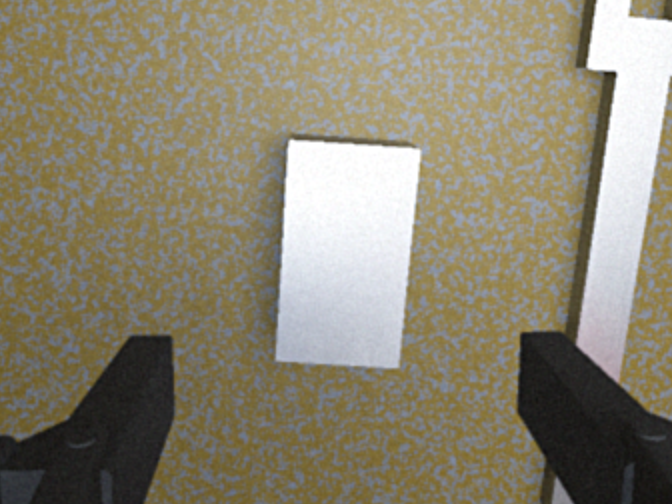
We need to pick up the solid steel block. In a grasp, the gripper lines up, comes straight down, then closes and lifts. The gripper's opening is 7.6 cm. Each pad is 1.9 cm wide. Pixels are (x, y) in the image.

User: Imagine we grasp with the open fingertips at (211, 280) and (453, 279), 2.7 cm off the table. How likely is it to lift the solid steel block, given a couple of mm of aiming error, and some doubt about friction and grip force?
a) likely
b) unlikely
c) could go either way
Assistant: b
